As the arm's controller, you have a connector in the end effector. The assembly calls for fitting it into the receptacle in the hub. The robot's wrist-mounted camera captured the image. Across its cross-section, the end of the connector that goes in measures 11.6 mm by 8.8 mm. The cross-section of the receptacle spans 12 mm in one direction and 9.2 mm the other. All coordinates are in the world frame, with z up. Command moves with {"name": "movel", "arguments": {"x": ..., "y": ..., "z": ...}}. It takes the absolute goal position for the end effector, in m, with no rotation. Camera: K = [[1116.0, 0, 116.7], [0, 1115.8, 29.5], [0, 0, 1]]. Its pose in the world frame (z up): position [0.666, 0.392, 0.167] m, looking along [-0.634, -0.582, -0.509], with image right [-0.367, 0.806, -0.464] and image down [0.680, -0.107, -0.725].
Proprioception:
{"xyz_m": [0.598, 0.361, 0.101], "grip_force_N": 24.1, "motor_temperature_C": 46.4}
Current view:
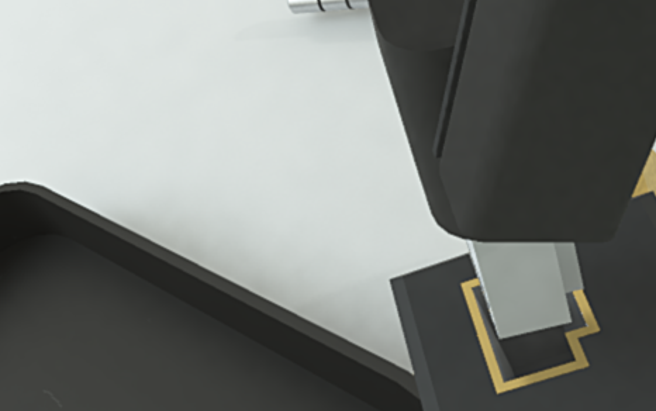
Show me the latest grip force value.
24.1 N
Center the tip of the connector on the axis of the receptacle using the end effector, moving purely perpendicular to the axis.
{"name": "movel", "arguments": {"x": 0.599, "y": 0.360, "z": 0.101}}
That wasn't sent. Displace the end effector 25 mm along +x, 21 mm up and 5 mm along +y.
{"name": "movel", "arguments": {"x": 0.623, "y": 0.366, "z": 0.122}}
